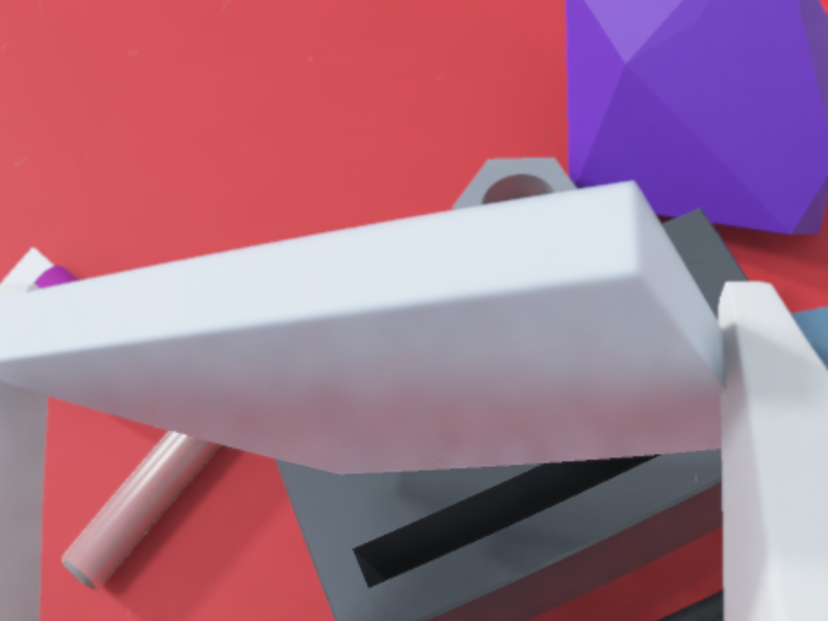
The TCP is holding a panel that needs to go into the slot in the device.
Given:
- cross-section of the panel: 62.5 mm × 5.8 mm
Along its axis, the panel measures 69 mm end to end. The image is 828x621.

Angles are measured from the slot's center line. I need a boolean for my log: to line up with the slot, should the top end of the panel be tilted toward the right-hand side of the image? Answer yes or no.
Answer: yes
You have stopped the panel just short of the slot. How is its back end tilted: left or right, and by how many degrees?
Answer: Left, 17.9°
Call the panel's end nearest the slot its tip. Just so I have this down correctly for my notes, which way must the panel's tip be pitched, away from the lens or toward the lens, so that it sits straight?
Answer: Toward
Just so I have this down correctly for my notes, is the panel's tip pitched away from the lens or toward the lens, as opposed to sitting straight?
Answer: Away
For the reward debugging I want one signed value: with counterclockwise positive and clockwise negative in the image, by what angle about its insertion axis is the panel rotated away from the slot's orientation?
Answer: -26.0°
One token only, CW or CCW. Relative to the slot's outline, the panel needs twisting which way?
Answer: CCW
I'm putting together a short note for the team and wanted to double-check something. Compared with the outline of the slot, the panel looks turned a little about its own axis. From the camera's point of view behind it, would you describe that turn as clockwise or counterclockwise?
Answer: Clockwise
